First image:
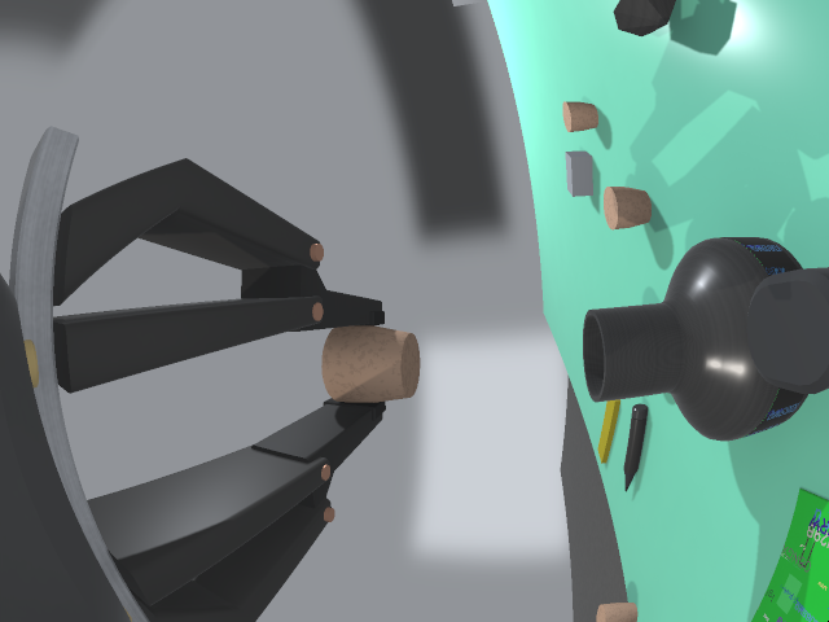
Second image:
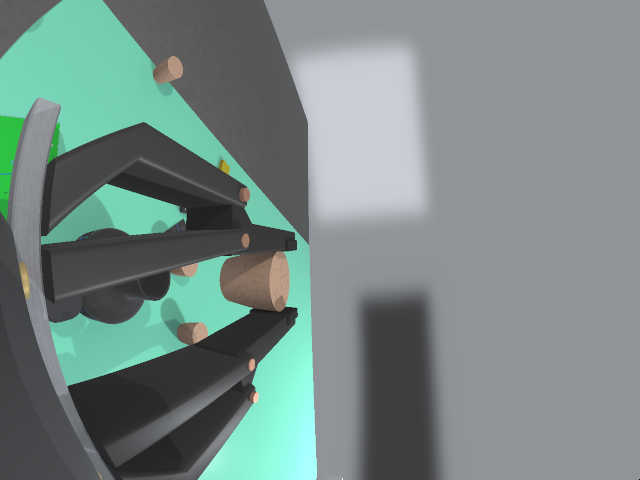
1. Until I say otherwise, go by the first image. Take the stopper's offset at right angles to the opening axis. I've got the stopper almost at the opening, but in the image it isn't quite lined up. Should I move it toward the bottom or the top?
bottom
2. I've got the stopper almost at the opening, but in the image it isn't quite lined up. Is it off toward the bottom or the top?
top
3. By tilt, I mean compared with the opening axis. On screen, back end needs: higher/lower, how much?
Lower, 2.8°
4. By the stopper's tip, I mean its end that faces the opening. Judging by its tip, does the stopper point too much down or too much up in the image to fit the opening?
down
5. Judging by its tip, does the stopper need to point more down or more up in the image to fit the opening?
up
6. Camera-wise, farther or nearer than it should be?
Nearer
